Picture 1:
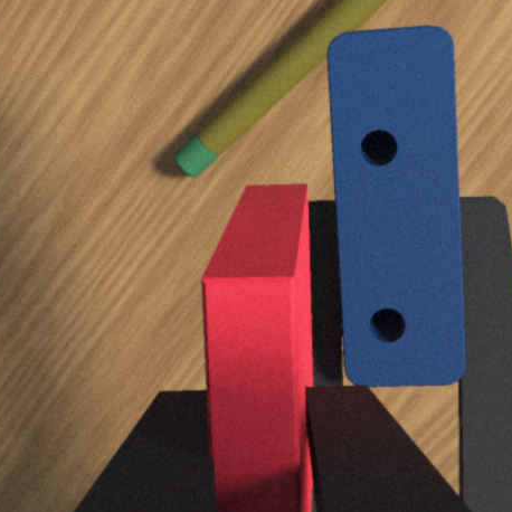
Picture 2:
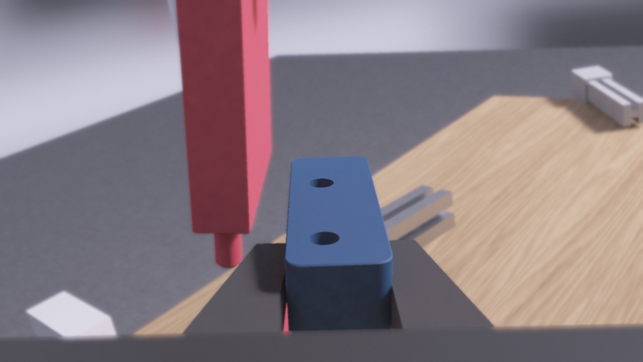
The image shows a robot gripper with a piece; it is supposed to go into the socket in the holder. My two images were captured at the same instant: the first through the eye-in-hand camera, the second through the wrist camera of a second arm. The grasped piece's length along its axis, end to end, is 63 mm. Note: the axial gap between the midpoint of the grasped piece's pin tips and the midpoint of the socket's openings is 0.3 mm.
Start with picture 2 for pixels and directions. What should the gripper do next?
Swing the piece's rear end 2 degrees to the left, pivoting on its leading end. Shift the piece 1.5 cm to the right and 0.7 cm away from the viewer. Then push it straight in.
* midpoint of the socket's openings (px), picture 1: (383, 237)
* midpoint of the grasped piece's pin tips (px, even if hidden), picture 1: (283, 299)
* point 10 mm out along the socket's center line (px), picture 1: (383, 252)
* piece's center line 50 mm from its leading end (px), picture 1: (262, 421)
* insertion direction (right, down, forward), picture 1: [0.16, -0.19, 0.97]
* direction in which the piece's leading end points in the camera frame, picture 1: [0.13, -0.20, 0.97]
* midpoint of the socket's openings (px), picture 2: (322, 207)
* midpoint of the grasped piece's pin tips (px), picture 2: (239, 227)
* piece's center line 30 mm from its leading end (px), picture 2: (231, 51)
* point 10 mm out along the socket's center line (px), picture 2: (321, 156)
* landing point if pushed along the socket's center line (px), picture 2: (239, 229)
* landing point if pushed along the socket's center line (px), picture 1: (283, 298)
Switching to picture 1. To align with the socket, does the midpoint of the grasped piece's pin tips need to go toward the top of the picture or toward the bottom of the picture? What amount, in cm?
up, 0.9 cm
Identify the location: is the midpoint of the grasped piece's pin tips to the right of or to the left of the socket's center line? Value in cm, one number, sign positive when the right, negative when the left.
-1.4
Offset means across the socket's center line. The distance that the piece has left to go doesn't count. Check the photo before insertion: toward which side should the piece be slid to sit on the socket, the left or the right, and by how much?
The right, 14 mm
